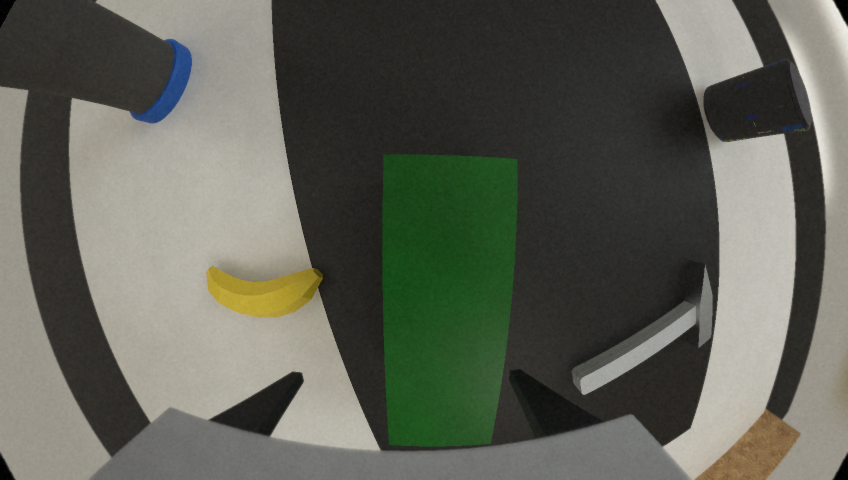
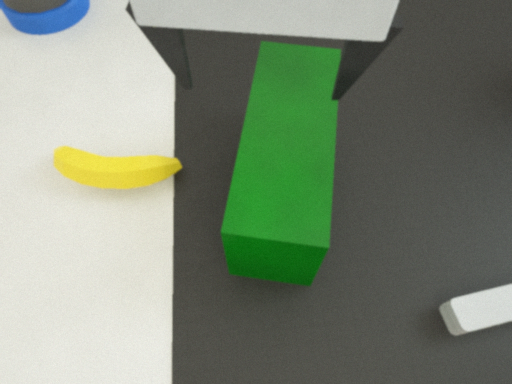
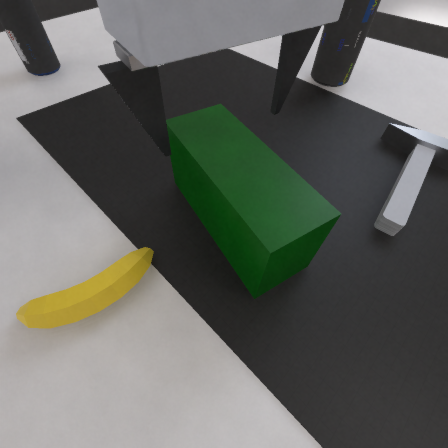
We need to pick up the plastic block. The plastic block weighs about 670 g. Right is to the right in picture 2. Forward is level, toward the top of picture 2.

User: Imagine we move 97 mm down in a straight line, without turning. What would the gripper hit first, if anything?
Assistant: The plastic block
